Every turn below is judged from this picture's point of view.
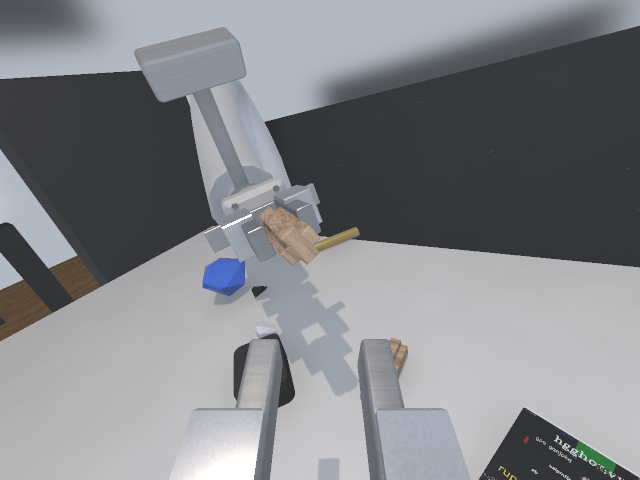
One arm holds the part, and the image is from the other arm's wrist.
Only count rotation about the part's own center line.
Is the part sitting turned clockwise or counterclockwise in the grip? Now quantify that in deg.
21° counterclockwise
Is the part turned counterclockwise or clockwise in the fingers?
counterclockwise
